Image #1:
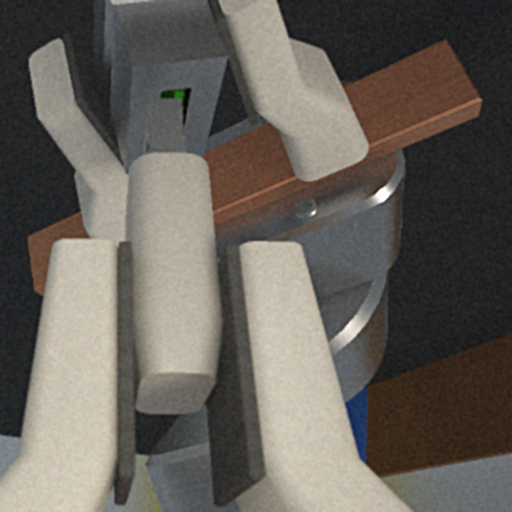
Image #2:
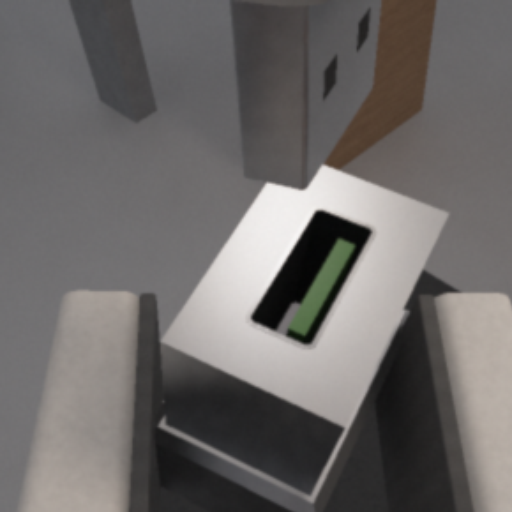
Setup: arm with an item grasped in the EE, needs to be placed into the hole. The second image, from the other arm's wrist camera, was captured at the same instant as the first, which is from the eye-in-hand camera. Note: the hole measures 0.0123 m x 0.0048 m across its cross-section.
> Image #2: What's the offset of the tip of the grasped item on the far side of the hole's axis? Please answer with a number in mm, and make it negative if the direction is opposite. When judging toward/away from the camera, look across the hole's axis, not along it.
5.9

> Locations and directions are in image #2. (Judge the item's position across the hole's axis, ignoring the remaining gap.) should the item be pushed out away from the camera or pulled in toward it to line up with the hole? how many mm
pulled in toward the camera, 5.9 mm

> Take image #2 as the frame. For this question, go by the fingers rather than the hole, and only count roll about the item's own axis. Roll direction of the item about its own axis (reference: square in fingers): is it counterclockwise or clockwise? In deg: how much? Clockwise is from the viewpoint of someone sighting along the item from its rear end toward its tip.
0°

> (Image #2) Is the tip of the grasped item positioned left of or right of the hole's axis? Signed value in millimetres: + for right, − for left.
-2.5

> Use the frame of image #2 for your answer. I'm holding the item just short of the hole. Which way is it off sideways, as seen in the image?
Left.

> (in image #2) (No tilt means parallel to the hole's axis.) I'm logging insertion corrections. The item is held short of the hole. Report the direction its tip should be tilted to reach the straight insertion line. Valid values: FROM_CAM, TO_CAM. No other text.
FROM_CAM

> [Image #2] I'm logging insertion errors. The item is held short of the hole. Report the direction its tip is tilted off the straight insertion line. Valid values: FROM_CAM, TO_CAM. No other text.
TO_CAM

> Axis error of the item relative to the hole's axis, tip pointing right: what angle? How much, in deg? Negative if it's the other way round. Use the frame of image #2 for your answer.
10

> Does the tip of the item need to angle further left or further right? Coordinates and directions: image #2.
Further left

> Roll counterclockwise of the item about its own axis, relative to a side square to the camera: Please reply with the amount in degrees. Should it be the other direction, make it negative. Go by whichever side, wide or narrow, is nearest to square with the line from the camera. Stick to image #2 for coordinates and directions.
-23
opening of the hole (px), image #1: (171, 121)
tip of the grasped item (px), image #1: (160, 132)
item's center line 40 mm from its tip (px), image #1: (172, 389)
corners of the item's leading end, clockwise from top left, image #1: (148, 97), (181, 97), (170, 163), (141, 162)
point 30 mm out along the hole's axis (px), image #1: (218, 280)
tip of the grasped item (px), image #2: (310, 132)
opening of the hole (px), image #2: (313, 273)
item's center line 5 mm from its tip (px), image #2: (311, 59)
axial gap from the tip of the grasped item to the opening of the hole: 7.1 mm
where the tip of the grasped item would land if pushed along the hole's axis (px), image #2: (294, 209)
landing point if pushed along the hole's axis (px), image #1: (150, 97)

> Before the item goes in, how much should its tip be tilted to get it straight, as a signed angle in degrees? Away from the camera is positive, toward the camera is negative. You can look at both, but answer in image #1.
-4°

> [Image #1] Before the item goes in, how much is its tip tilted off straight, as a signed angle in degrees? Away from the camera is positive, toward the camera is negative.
+4°

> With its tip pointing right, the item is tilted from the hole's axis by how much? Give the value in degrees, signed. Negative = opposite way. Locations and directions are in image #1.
9

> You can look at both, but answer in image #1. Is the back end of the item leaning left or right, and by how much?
Left, 9°
